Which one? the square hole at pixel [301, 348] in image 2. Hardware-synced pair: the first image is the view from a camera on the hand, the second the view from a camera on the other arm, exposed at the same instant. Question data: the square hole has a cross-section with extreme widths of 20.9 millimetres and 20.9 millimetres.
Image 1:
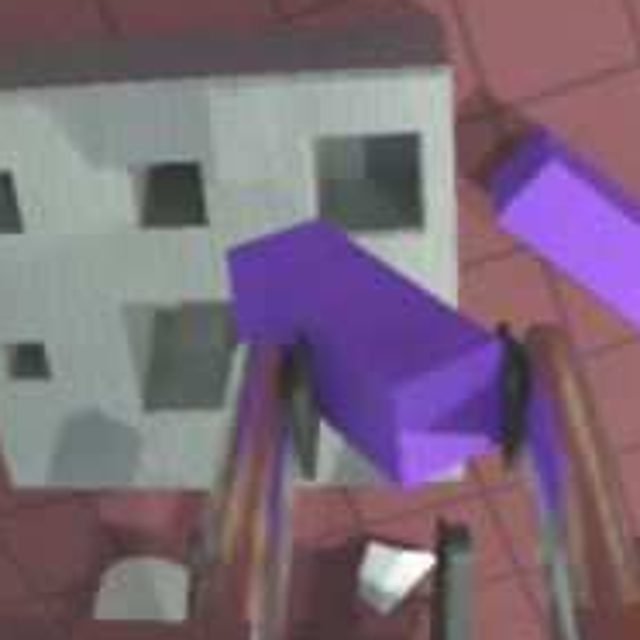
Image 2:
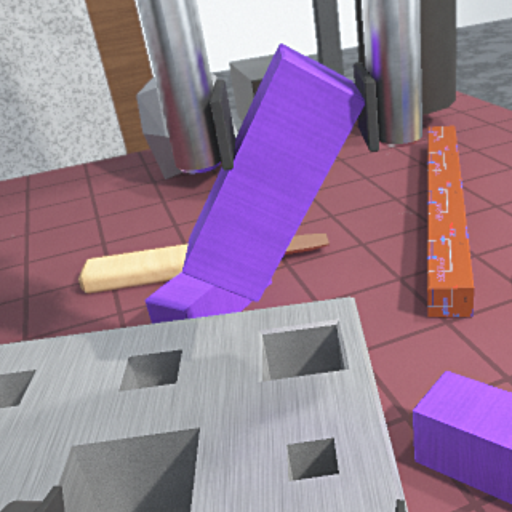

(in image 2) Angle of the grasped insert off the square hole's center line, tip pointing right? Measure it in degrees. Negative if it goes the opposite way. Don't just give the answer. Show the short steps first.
Tip at [221, 270]
50 mm back along its center line: [319, 75]
If it were straight, that would be at [174, 49]
The difference has a component of 138.8 px right
At about 4.98 px/mm, that's 138.8 / 4.98 = 27.9 mm
Its tail end leans asin(27.9 / 50) = 34° that way, so its tip points left
So: -34

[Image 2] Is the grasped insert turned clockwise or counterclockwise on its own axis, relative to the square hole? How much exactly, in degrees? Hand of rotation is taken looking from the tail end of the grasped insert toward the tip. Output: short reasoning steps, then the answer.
Across its tip, its midline runs from [187, 256] to [255, 283]
Matched to the square hole, that would run from [187, 256] to [255, 283]
So it's rolled about 0°
So: 0 degrees

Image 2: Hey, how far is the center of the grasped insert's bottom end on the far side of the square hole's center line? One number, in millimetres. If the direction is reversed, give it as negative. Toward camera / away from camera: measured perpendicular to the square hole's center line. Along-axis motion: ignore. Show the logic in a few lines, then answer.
Image 2: tip at [221, 270], square hole at [301, 348]
Image 1: tip at [276, 278], square hole at [366, 186]
Let g be the gap along the axis, d the offset away from image 2's camera, and s the offset to the right in image 2
s ≈ -15.9 mm
In image 2 it looks 21.2 mm out along the axis: 0.81 g + 0.59 d + 0.03 s = 21.2
In image 1 it looks 16.5 mm out along the axis: 0.45 g - 0.88 d - 0.16 s = 16.5
Solving: g = 27.9 mm, d = -1.6 mm
So: -1.6
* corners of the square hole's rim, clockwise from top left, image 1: [309, 140], [417, 135], [422, 230], [317, 235]
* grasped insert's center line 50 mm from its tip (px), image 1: [448, 413]
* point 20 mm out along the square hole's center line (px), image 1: [365, 236]
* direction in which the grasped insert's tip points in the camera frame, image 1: [-0.59, -0.30, 0.75]
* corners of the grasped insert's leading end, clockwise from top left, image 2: [190, 240], [255, 267], [255, 301], [183, 273]
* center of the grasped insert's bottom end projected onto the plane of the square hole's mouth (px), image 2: [242, 363]
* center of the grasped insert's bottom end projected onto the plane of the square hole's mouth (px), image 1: [288, 204]

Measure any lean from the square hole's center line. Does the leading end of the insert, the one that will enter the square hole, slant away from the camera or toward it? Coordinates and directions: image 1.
away

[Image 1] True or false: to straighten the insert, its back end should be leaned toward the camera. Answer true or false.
false
